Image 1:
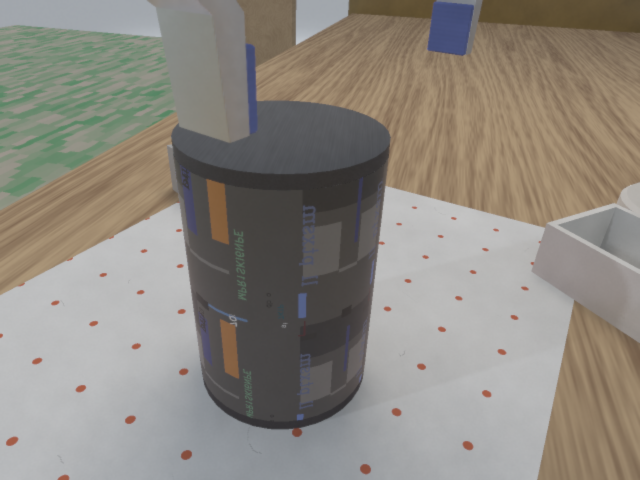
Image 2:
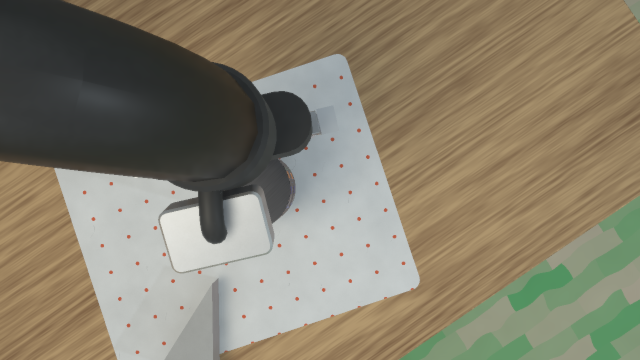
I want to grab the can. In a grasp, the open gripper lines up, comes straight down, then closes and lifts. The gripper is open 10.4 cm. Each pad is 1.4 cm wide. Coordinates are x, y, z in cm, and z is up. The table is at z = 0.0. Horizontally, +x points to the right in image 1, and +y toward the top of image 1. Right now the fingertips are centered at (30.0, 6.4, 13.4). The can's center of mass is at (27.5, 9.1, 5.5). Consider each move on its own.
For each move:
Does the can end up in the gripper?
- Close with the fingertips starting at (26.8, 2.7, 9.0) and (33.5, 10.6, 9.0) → No.
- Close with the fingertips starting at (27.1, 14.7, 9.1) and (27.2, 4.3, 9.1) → Yes.
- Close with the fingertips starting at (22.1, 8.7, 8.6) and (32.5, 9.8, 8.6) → Yes.
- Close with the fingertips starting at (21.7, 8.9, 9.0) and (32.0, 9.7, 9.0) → Yes.
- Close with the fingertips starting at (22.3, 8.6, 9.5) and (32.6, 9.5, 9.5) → Yes.
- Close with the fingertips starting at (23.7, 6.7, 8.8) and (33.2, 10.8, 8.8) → Yes.
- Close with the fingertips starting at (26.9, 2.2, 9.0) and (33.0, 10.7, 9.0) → No.
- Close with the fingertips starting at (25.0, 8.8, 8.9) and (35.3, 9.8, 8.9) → No.
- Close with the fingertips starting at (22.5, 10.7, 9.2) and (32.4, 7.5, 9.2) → Yes.
